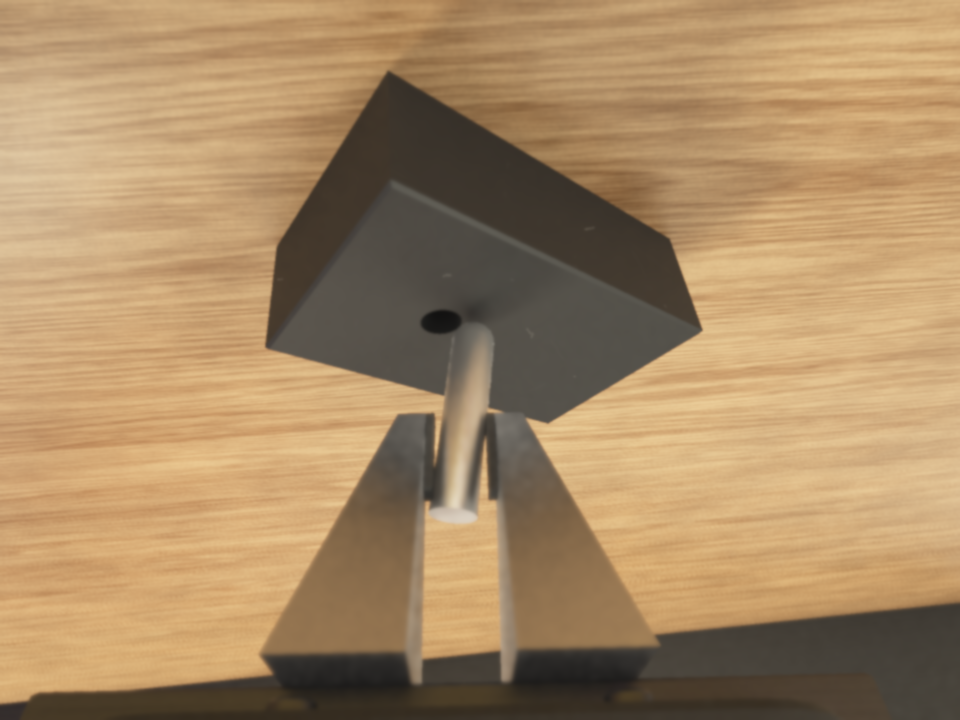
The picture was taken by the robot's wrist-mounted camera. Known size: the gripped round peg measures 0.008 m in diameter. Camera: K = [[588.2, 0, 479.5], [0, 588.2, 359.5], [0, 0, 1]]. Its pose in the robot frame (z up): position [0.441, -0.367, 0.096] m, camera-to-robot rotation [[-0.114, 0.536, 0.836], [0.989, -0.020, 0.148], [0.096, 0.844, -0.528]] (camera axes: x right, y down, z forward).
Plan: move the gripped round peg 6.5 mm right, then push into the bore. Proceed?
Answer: No. That move goes the wrong way. Tilt the gripped round peg's rear end 11° right, pivoting on its tip. Shift the gripped round peg 6.5 mm left. Then guide it straight in.
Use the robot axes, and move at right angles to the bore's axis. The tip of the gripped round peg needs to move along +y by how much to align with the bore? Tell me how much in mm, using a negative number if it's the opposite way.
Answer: -6.5
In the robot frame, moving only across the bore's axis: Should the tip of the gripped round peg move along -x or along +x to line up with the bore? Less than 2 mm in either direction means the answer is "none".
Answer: none
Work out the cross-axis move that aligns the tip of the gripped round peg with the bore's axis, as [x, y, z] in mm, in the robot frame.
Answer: [0.4, -6.5, 0.0]
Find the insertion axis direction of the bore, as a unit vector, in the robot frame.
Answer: [0.00, 0.00, -1.00]
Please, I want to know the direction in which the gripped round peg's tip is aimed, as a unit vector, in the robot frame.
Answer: [-0.01, 0.19, -0.98]
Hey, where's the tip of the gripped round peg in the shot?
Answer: [475, 326]
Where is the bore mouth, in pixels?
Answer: [441, 322]
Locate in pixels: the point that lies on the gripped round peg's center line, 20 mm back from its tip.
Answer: [464, 417]
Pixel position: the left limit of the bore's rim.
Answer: [420, 324]
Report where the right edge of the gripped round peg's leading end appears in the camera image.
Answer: [484, 326]
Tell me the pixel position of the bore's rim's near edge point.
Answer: [439, 309]
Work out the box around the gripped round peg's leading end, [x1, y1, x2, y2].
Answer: [465, 320, 484, 331]
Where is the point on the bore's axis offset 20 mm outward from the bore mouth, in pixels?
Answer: [448, 413]
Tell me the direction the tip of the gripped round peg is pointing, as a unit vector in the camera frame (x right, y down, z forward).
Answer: [0.09, -0.84, 0.54]
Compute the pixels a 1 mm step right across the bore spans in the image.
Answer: 5.1
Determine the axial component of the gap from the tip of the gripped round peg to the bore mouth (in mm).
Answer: 1.4
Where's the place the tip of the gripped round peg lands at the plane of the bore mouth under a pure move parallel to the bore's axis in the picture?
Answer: [474, 320]
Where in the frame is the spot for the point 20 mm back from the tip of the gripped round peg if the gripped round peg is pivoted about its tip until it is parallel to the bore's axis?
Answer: [485, 417]
